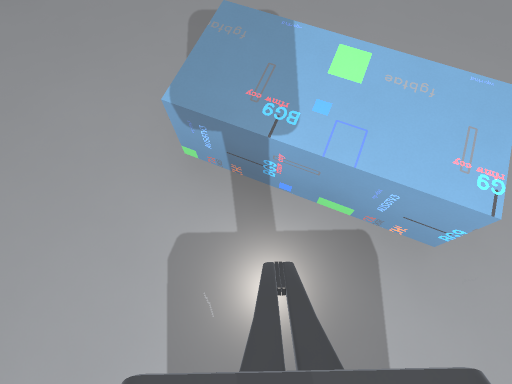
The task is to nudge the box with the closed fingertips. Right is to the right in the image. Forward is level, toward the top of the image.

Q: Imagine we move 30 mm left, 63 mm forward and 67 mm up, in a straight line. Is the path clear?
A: Yes

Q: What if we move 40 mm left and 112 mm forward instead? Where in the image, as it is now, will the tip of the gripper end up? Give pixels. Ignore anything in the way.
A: [206, 75]
